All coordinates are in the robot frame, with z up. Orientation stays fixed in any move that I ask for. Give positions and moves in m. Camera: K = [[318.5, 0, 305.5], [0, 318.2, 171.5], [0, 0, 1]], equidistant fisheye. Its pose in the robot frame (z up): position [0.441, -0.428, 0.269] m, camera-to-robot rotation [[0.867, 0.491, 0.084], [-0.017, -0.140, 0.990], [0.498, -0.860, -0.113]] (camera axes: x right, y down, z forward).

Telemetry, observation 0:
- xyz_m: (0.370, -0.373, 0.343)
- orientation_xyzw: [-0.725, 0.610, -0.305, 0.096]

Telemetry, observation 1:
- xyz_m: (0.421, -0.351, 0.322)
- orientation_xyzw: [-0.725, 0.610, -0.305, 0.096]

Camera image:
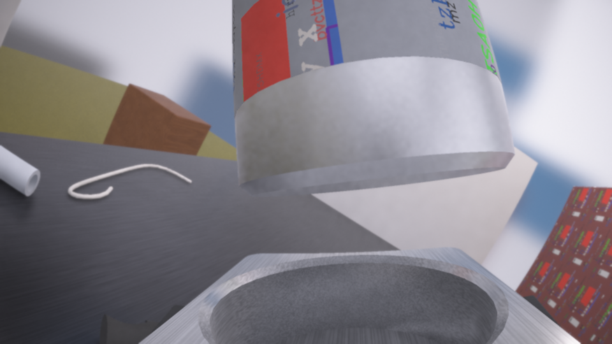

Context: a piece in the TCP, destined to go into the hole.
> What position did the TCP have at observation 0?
(0.370, -0.373, 0.343)
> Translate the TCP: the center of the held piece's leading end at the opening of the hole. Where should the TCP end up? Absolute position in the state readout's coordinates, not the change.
(0.429, -0.353, 0.299)
